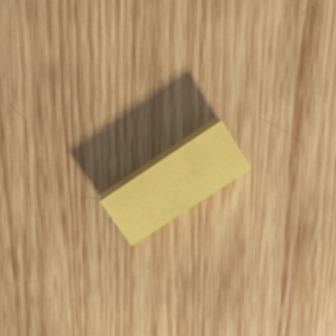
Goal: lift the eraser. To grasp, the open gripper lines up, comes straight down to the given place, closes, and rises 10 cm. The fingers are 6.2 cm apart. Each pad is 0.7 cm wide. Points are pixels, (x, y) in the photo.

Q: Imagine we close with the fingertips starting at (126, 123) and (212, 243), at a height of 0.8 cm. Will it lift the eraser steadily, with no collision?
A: Yes
